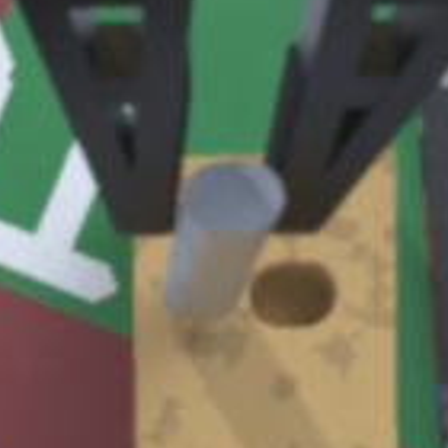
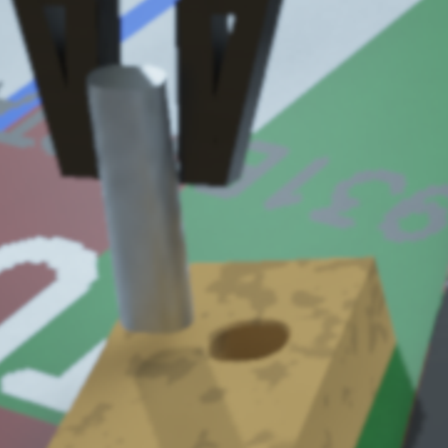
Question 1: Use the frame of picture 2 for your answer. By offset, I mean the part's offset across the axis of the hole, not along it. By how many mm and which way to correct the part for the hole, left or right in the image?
8 mm right
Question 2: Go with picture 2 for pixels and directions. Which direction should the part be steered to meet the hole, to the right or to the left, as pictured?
It should be steered to the right.
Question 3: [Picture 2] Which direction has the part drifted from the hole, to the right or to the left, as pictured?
It has drifted to the left.
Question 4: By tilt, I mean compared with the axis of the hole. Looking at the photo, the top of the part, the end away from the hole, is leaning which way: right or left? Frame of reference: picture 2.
right
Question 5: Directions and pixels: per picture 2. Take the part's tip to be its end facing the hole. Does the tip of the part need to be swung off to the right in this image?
Yes.
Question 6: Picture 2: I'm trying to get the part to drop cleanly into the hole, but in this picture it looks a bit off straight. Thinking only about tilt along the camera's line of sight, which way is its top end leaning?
Away from the camera
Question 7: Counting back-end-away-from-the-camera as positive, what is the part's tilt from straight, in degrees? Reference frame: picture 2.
3 degrees
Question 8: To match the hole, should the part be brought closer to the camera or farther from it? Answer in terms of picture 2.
Closer
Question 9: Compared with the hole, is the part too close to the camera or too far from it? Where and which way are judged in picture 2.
Too far
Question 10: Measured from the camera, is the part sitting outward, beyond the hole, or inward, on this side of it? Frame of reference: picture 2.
Outward
